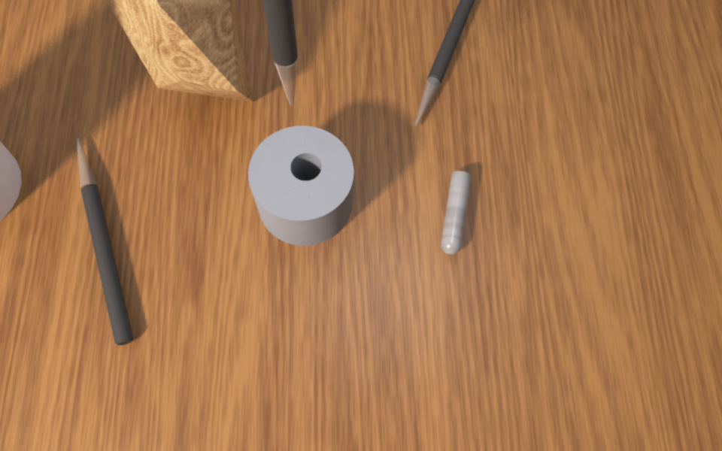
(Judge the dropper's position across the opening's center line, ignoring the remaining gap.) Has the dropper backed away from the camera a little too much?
No
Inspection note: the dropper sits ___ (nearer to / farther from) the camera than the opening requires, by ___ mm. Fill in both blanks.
Nearer to, 3 mm
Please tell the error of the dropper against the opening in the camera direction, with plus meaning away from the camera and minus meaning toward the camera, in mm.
-3 mm
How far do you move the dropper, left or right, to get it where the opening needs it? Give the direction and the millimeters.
2 mm right
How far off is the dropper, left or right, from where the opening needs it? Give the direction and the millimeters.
2 mm left
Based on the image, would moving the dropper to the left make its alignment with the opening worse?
Yes
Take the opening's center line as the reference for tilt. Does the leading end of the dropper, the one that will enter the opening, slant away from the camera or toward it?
away
